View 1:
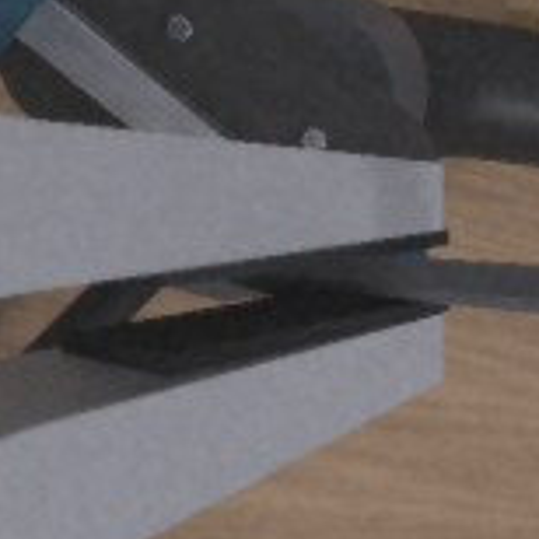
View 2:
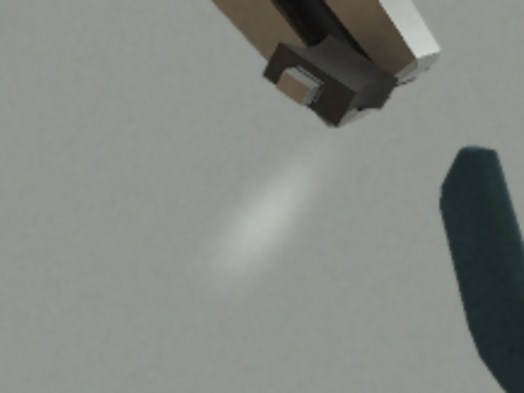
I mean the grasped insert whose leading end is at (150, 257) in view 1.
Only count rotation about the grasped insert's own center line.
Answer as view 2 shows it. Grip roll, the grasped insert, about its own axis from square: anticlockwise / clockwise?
anticlockwise
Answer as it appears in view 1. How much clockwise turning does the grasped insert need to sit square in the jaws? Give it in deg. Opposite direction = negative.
-21
